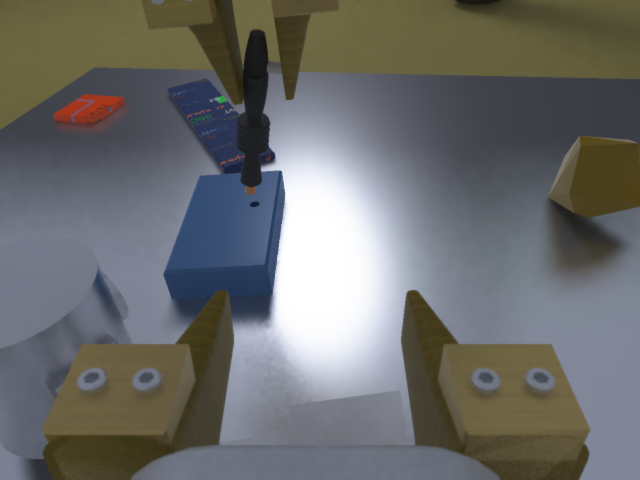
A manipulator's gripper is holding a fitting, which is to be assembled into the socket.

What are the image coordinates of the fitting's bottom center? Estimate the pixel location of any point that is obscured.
[250, 191]
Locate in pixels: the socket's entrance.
[254, 204]
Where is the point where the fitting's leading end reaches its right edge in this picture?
[255, 191]
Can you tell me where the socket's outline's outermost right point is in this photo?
[259, 203]
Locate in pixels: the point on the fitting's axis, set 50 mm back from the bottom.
[255, 73]
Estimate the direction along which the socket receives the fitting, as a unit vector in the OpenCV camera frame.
[0.09, 0.79, 0.61]
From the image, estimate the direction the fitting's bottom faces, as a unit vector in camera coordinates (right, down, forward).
[-0.12, 0.69, 0.71]
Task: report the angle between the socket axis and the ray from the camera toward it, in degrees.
57.0°
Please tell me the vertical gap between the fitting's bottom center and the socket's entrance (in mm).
19.1 mm
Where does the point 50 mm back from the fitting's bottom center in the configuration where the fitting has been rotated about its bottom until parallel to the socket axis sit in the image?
[225, 63]
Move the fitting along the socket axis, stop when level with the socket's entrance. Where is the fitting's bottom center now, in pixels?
[258, 231]
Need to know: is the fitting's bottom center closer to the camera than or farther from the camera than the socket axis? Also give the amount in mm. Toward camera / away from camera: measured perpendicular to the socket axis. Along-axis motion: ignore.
closer, 20.3 mm
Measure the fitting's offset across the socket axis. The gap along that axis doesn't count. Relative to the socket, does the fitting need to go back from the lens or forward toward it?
Back from the lens, 20.3 mm.
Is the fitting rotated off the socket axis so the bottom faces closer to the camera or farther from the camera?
farther
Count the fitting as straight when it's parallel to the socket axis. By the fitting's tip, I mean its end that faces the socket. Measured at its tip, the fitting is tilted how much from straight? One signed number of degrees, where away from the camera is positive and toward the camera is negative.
+10.2°
